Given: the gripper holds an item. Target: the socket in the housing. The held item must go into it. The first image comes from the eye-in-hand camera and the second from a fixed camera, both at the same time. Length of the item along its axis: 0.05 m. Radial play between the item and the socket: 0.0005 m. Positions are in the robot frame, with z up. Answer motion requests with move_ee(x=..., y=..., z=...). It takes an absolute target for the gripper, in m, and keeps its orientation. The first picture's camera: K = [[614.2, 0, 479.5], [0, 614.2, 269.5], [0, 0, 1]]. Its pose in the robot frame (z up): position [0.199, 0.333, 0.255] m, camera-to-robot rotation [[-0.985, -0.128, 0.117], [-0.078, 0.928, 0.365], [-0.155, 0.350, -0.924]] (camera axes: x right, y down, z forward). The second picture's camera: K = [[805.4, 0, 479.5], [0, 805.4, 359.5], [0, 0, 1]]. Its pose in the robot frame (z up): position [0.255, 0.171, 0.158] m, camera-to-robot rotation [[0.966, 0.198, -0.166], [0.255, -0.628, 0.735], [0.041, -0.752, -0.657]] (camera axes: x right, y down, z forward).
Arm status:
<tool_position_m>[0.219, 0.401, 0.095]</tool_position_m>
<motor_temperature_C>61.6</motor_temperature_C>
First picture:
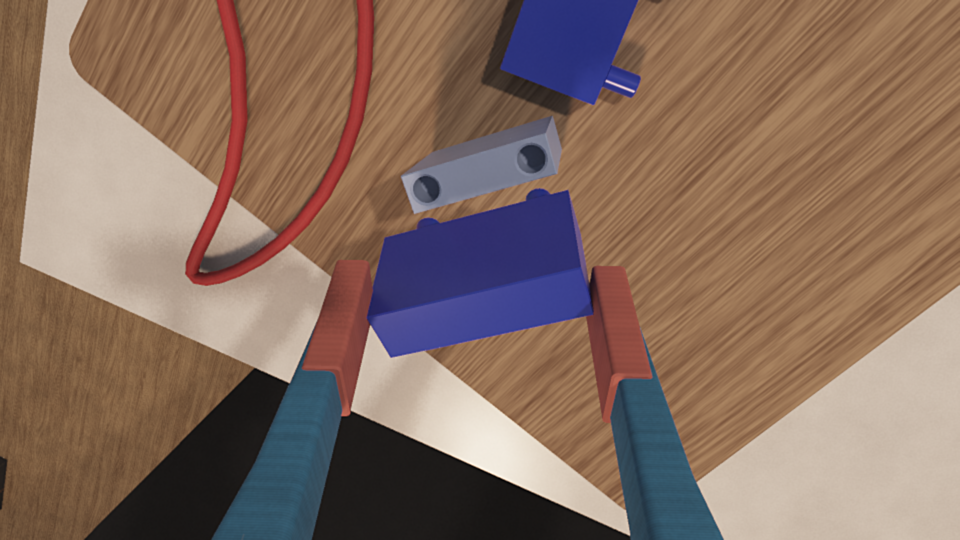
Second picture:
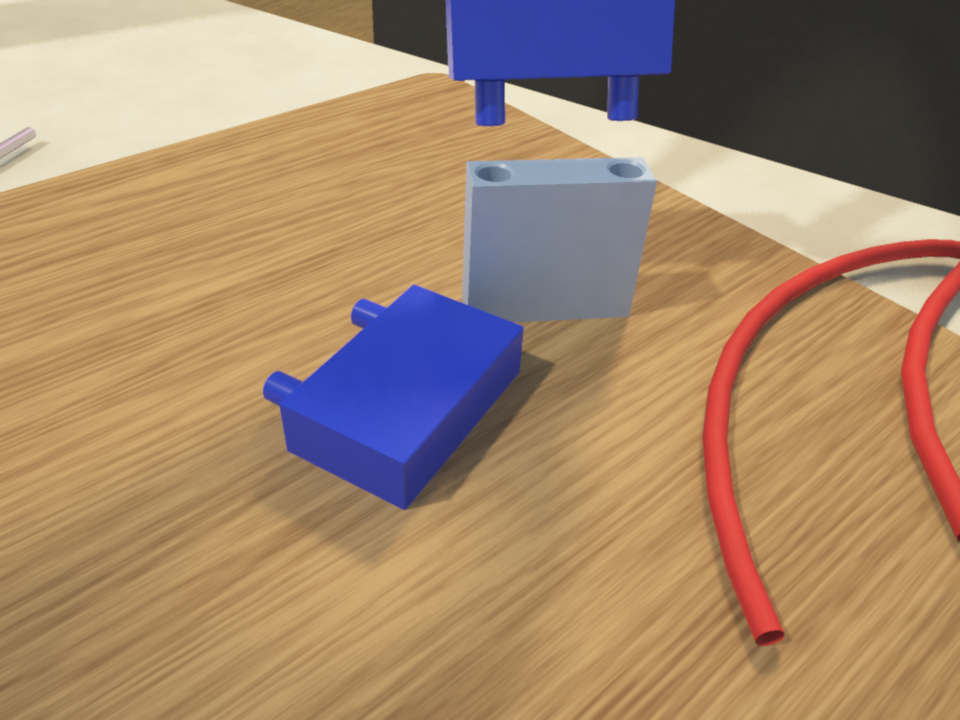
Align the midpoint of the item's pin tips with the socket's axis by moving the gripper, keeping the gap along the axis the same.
move_ee(x=0.223, y=0.391, z=0.095)
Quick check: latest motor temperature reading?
61.6 C
